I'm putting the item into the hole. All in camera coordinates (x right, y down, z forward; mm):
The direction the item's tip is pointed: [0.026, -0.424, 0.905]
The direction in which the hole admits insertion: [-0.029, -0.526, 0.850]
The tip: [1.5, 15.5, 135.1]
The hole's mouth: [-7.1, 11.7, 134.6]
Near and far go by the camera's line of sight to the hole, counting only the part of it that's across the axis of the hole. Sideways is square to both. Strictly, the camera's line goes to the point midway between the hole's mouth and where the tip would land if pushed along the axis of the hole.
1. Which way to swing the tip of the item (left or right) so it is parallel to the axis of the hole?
left
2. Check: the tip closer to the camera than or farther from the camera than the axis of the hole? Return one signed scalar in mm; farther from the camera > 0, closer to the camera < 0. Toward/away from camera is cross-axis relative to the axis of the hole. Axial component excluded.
3.6
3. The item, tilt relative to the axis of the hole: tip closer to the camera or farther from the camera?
farther
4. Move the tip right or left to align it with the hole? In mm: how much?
left, 8.5 mm
